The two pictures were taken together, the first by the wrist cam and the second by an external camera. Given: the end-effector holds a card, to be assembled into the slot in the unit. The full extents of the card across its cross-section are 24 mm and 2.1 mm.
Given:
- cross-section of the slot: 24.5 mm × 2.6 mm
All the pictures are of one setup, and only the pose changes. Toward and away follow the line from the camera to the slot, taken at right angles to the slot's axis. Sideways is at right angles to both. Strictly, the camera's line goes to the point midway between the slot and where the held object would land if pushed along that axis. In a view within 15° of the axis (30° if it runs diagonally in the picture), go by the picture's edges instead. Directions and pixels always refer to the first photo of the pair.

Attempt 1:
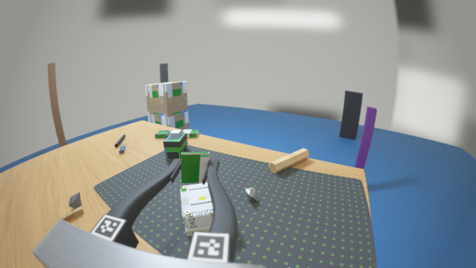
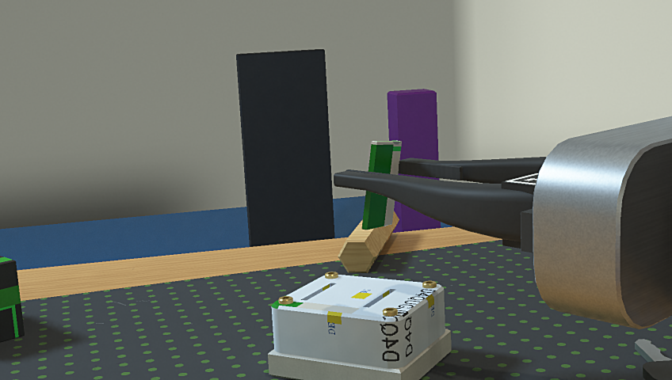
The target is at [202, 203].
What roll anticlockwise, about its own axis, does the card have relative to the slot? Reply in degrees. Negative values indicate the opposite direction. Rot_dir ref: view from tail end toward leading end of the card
3

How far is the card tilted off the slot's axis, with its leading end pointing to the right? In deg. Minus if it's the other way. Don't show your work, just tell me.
-8

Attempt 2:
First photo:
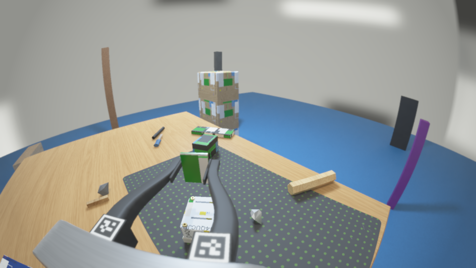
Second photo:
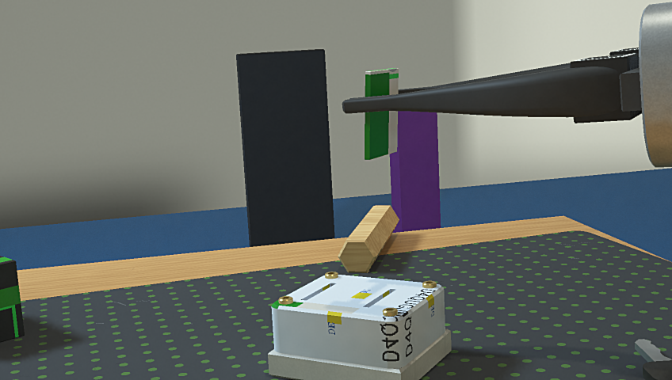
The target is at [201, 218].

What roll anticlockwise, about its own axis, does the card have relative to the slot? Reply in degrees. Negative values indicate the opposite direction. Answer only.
0

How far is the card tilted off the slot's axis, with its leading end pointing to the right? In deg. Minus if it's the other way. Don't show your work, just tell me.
0

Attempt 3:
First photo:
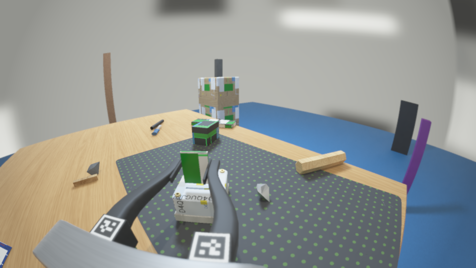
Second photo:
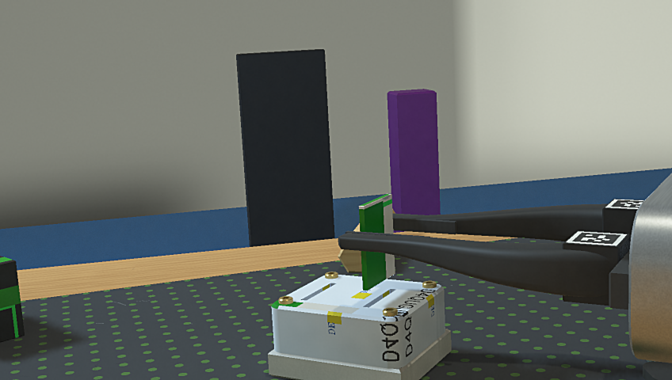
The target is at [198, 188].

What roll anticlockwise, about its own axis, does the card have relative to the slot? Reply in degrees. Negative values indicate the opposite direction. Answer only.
0

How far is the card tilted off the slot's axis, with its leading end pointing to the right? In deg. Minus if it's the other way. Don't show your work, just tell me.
0

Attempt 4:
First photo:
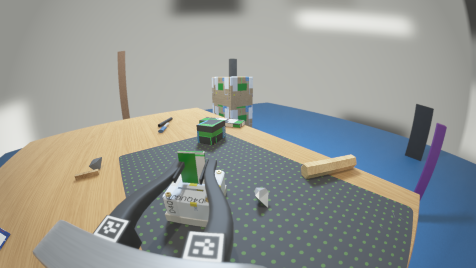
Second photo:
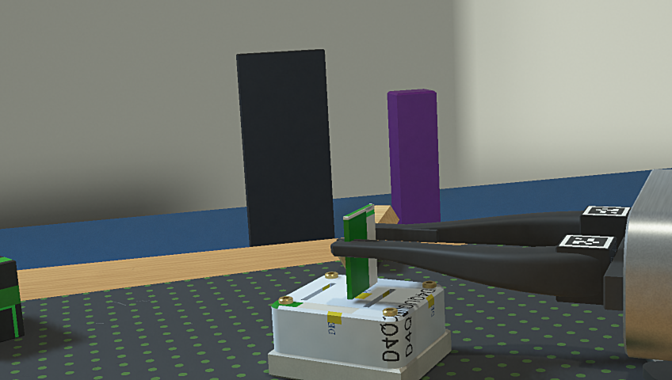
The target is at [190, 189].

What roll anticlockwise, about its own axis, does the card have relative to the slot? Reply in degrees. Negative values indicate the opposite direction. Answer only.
2

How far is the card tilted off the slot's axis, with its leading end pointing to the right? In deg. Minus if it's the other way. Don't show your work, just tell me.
0

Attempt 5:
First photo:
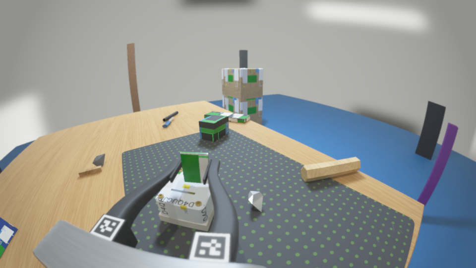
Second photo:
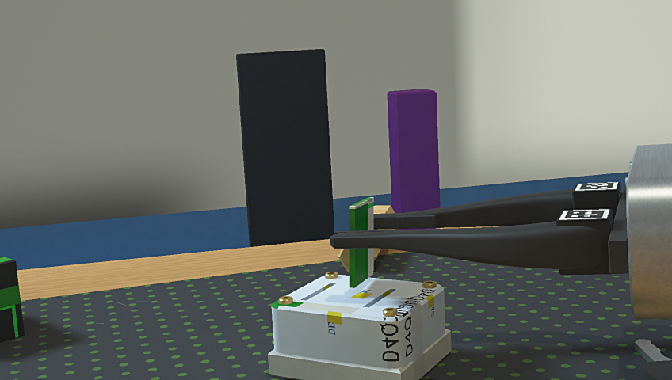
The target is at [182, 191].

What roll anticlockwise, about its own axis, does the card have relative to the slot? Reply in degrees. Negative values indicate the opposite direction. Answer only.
9

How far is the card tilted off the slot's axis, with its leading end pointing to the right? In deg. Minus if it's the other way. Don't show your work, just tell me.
-2
